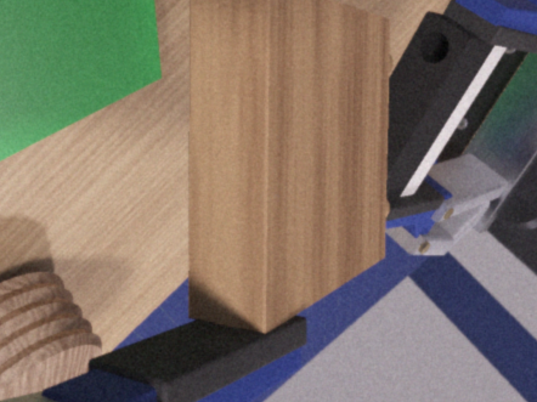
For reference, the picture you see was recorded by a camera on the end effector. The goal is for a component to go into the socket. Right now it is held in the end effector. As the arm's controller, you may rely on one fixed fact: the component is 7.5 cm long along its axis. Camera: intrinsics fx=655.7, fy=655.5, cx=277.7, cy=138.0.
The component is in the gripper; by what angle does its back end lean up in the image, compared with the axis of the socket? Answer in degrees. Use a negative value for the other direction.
-1
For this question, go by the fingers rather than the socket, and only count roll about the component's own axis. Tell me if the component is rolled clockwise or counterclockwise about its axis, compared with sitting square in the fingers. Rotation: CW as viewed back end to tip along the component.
Clockwise
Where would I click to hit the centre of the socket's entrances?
(397, 110)
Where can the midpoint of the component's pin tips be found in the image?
(378, 135)
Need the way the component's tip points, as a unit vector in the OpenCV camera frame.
[0.47, -0.05, 0.88]
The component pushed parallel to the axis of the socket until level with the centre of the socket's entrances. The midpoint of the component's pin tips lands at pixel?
(383, 135)
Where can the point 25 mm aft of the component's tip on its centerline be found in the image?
(342, 140)
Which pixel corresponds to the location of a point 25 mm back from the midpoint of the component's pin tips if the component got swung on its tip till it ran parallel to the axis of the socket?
(321, 138)
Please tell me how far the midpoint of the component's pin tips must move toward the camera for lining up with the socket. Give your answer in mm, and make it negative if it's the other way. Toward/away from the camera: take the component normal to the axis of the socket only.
4
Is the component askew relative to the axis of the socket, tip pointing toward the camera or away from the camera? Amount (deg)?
13° away
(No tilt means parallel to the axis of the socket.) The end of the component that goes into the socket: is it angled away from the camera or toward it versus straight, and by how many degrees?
Away from the camera, 13°
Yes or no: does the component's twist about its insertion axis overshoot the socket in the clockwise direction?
No
